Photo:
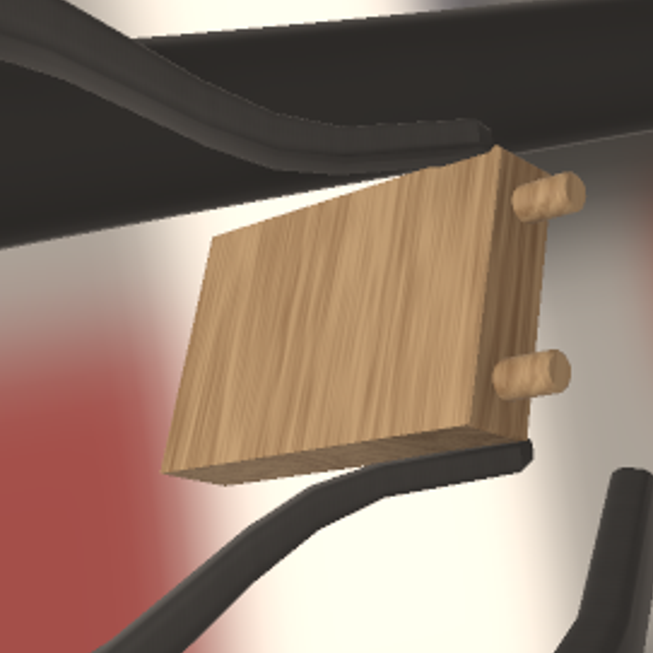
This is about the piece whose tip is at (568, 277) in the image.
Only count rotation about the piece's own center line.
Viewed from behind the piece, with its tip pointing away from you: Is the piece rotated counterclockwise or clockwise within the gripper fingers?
counterclockwise
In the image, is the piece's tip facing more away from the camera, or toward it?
toward
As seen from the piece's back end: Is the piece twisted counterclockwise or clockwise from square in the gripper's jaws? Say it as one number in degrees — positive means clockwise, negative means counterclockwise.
-19.4
